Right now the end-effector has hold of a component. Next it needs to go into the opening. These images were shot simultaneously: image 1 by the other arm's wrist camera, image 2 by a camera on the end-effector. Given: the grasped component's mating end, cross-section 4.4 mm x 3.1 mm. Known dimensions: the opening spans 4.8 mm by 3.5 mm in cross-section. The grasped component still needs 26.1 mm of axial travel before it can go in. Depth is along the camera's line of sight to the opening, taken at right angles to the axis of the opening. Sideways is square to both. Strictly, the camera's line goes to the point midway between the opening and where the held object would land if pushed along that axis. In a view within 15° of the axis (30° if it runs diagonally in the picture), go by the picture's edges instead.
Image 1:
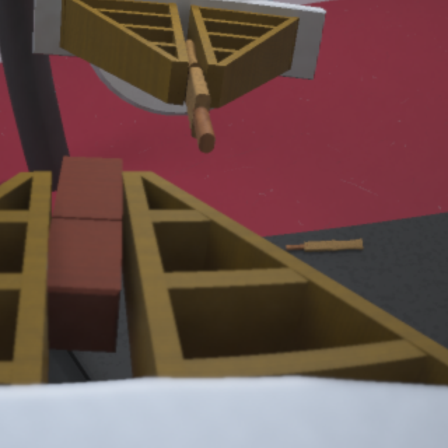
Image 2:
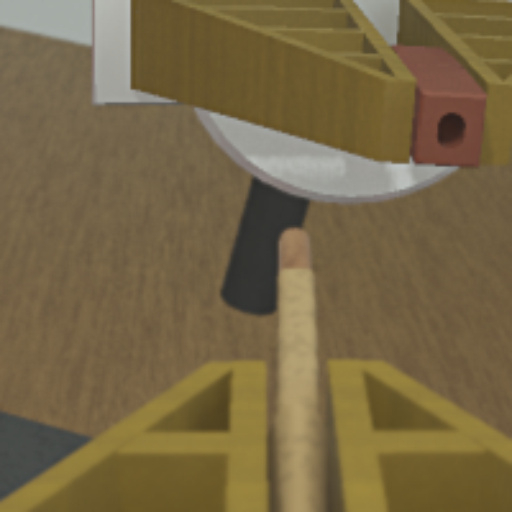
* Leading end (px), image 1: (206, 143)
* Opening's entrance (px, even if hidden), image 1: (92, 184)
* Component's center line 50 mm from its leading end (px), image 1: (189, 70)
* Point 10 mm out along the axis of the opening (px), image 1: (95, 152)
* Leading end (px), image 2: (294, 246)
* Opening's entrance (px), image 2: (451, 130)
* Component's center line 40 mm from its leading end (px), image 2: (297, 495)
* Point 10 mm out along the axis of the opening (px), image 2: (467, 155)
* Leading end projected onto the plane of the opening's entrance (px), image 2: (283, 167)
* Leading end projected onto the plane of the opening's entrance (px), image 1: (226, 221)

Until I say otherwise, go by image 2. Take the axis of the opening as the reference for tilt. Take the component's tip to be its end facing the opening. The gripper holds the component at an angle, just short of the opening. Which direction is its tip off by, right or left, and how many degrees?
Right, 4 degrees

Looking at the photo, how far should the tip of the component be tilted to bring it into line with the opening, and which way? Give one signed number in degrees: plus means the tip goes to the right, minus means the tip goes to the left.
-4°

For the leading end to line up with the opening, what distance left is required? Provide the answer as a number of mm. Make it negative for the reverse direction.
-21.3

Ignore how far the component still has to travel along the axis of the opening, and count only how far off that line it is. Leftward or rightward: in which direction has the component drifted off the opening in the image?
Leftward

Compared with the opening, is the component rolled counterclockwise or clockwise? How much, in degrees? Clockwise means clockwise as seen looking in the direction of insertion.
Counterclockwise, 3°

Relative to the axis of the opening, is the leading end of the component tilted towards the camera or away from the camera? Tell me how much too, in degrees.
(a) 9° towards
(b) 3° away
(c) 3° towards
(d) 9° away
c

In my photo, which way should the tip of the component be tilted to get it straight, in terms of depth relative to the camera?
Away from the camera

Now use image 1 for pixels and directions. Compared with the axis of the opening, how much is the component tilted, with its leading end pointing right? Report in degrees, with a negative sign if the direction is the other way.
-2

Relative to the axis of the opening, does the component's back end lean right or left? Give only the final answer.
Right
